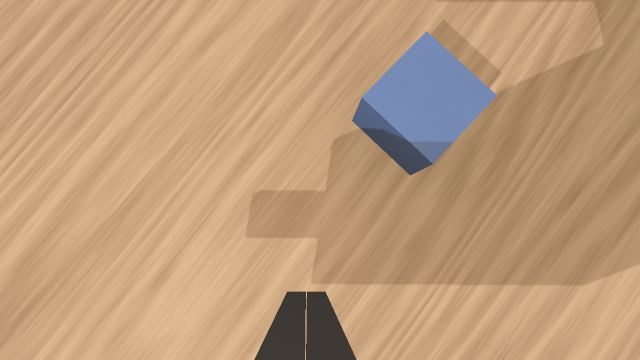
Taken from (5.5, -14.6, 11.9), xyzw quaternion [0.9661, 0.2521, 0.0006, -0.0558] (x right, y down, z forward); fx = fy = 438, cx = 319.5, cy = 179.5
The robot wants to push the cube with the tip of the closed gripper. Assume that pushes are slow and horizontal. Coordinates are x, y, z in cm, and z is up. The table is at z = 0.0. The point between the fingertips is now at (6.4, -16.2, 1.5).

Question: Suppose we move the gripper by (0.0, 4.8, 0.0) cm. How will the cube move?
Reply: It slides along with almost no turn.

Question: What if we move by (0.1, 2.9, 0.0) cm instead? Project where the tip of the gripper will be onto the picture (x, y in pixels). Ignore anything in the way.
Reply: (369, 197)
